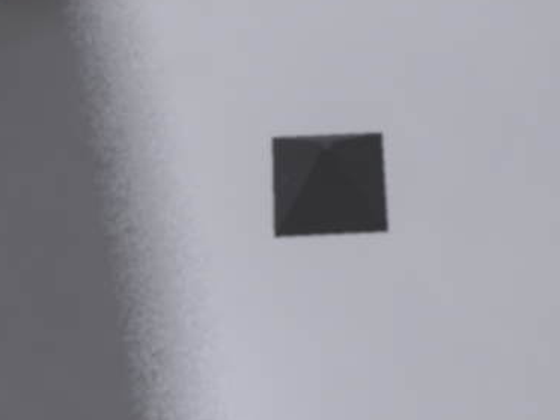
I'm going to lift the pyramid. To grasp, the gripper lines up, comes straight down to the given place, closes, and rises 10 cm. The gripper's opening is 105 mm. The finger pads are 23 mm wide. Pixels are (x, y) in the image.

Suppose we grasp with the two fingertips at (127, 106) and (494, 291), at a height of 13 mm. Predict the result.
It slips out of the fingers as they lift.
